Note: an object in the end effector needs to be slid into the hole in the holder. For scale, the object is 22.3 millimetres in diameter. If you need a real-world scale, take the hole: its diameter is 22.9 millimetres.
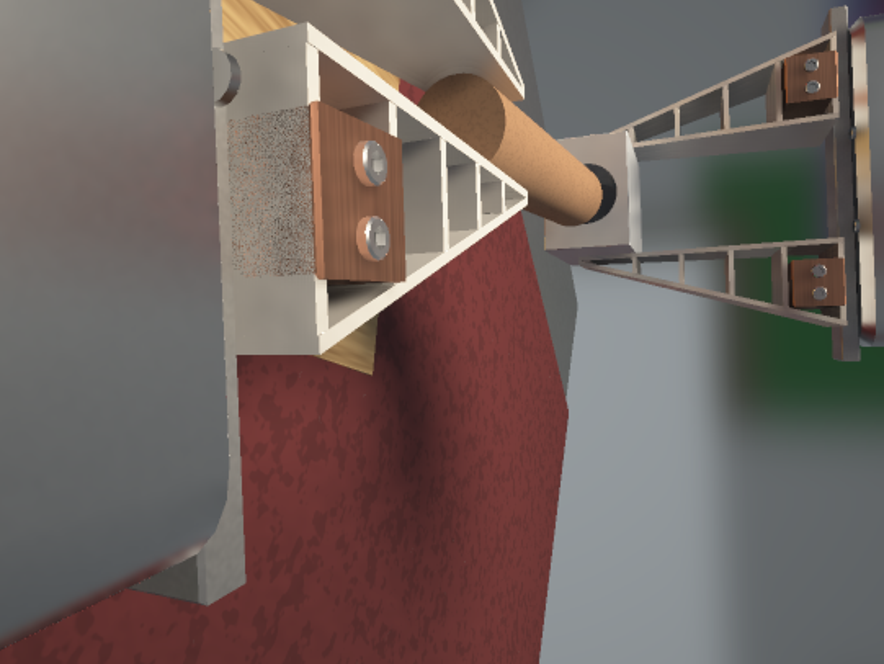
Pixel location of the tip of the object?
[571, 196]
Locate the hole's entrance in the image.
[586, 193]
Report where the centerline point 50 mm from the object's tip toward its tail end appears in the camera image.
[530, 171]
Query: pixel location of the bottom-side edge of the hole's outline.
[586, 223]
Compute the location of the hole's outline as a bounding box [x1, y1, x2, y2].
[556, 163, 616, 223]
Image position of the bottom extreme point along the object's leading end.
[572, 226]
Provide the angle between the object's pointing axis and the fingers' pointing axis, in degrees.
0°
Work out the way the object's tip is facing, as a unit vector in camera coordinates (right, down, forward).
[0.38, -0.04, 0.92]
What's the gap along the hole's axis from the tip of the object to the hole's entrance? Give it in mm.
8.5 mm
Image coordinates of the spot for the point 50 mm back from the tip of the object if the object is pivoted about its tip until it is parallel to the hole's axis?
[539, 160]
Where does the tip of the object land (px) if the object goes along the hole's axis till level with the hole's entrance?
[576, 201]
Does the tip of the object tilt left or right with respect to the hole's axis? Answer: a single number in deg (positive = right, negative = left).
3
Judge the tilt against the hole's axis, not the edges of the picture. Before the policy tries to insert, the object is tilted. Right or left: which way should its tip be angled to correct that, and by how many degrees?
Left, 3 degrees
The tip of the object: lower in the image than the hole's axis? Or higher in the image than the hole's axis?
lower
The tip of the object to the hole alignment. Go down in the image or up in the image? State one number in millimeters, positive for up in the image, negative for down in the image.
2.5
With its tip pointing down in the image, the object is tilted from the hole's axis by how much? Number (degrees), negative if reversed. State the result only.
-3
